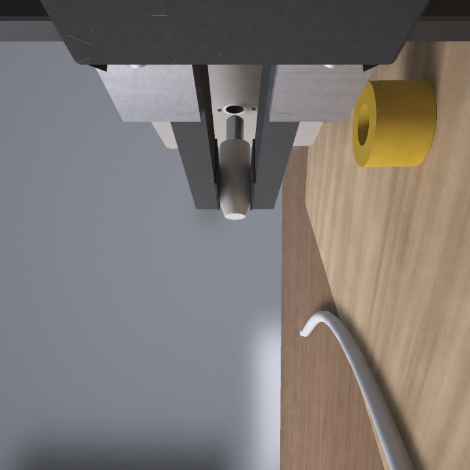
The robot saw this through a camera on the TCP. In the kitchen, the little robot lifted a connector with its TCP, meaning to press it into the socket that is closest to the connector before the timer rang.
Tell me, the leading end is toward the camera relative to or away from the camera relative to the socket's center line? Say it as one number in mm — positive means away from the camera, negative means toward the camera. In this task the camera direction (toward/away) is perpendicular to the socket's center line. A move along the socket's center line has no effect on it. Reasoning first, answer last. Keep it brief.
Leading end at (235, 118), socket at (234, 109)
Gap along the axis ≈ 5.1 mm
Pushed straight in, it lands at (234, 108)
Its miss has a component of 1.2 px toward the camera
Scale that way ≈ 0.97 px/mm
Offset = 1.2 / 0.97 = 1.2 mm
So: -1.2
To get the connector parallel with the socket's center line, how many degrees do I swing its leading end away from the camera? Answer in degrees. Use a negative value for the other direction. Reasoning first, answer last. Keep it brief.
If it were straight, the connector would be seen about 66° from end-on
It's seen about 59° from end-on
Its rear end leans 66 - 59 = 7° toward the camera, so its leading end points away from the camera
So: -7
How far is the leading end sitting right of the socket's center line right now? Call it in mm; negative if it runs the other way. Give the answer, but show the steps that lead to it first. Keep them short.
Leading end at (235, 118), socket at (234, 109)
Gap along the axis ≈ 5.1 mm
Pushed straight in, it lands at (234, 108)
Its miss has a component of 0.2 px right
Scale that way ≈ 2.15 px/mm
Offset = 0.2 / 2.15 = 0.1 mm
So: 0.1
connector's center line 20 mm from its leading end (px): (235, 158)
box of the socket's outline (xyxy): [225, 105, 243, 113]
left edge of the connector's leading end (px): (228, 118)
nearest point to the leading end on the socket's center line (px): (234, 119)
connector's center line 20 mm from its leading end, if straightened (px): (235, 160)
